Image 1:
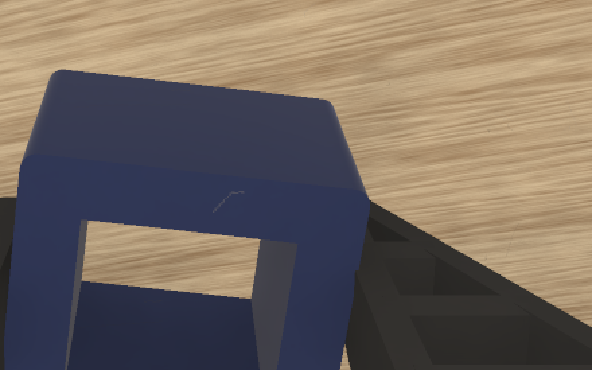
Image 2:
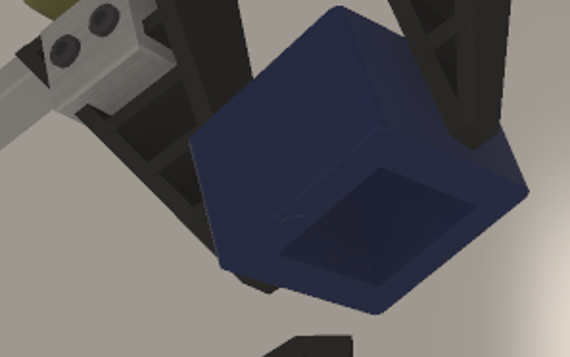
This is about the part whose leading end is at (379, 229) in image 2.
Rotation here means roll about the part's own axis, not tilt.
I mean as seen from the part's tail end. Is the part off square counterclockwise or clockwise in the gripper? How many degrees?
7° clockwise
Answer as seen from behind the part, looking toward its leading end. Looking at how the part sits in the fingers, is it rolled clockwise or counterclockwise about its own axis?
clockwise
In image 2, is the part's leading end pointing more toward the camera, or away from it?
toward
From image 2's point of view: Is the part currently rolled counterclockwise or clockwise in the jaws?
counterclockwise
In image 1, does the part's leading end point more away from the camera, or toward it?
away
